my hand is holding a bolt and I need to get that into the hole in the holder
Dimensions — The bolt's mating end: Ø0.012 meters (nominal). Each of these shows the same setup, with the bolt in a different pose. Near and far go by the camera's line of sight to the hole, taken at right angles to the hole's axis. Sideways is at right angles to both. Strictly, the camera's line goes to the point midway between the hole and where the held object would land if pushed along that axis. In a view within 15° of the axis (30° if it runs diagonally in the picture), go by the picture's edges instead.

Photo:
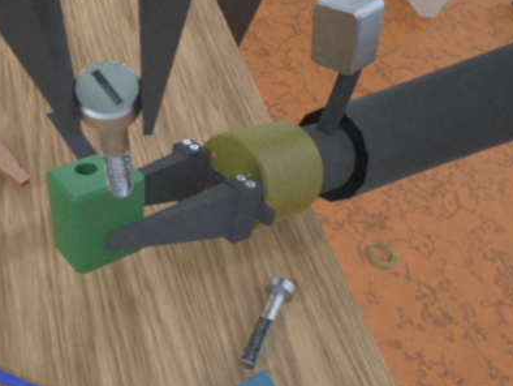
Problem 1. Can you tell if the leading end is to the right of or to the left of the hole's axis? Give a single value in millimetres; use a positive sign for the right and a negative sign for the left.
17

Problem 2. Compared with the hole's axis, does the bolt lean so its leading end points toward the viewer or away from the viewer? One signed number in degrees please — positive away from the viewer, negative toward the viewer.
32

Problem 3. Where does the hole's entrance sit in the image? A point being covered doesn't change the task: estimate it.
[86, 168]

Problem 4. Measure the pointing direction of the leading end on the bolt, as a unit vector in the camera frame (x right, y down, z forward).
[-0.01, 0.35, 0.94]

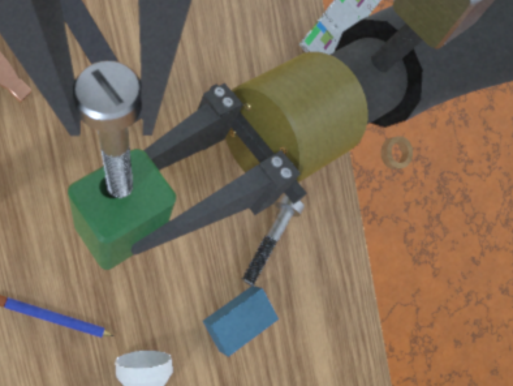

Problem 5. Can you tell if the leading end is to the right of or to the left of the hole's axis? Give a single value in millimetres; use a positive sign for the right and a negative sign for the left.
4

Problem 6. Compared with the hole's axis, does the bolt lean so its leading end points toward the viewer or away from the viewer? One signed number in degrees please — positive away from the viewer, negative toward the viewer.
0

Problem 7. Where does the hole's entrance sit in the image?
[112, 186]

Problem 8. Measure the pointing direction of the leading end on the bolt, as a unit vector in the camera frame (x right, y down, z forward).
[-0.01, 0.35, 0.94]

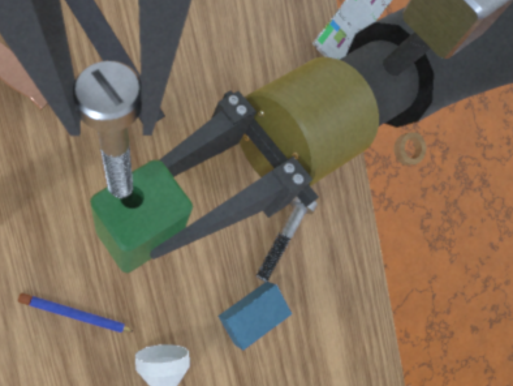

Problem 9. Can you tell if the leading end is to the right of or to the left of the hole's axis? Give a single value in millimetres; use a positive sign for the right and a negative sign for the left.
-6

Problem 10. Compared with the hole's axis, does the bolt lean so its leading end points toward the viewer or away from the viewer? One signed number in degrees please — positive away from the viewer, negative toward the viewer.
-2

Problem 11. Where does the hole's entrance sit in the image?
[132, 197]

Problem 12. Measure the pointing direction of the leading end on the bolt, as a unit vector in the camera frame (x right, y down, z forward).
[-0.01, 0.35, 0.94]

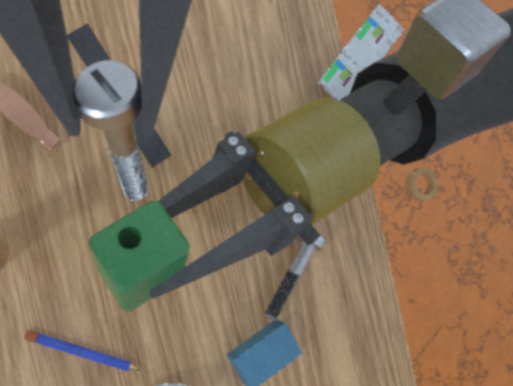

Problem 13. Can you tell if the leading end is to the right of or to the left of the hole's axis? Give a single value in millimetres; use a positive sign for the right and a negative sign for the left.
5

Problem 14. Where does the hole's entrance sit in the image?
[129, 237]

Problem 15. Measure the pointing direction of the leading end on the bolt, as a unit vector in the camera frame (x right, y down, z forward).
[0.09, 0.38, 0.92]

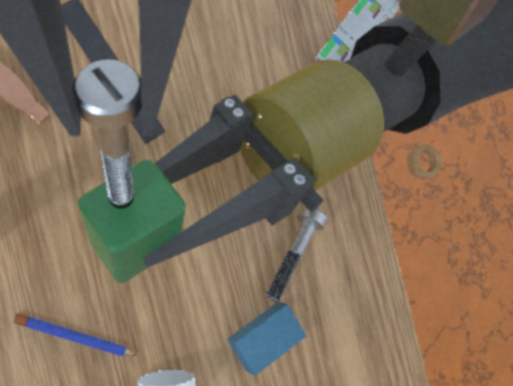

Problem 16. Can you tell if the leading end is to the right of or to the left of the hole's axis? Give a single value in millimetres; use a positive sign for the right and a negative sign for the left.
0

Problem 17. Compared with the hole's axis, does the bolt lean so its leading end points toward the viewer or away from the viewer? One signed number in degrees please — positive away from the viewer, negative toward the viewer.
0

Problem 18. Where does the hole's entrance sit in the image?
[121, 197]

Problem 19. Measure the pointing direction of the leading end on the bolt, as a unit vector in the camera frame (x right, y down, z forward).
[-0.01, 0.41, 0.91]

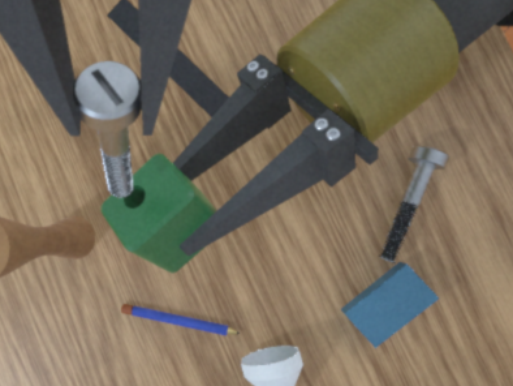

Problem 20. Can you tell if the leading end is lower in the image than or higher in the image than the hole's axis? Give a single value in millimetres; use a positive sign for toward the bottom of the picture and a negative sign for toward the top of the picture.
0

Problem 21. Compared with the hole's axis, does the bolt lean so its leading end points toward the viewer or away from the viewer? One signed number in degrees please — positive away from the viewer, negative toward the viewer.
21

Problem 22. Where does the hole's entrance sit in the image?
[134, 196]

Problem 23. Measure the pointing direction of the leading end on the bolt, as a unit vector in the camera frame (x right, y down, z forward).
[-0.01, 0.35, 0.94]

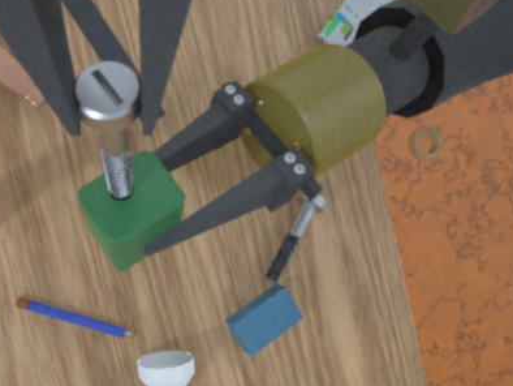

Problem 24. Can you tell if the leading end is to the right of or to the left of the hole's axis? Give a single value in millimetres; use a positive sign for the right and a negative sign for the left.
0

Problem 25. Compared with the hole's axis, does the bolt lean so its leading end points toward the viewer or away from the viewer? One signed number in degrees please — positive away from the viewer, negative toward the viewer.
0

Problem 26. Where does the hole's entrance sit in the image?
[121, 189]

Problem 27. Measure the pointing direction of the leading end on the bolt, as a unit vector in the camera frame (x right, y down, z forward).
[-0.01, 0.35, 0.94]

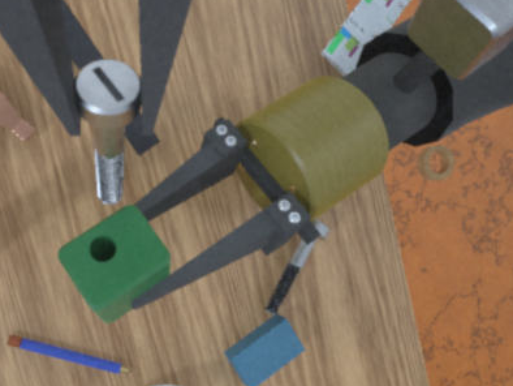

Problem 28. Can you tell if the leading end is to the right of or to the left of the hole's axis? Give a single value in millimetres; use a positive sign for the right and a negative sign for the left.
12

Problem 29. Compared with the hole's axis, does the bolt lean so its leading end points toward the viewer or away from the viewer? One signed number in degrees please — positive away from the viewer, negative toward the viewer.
-4

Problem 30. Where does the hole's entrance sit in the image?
[102, 248]

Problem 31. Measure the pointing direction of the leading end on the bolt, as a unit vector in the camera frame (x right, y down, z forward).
[-0.07, 0.41, 0.91]
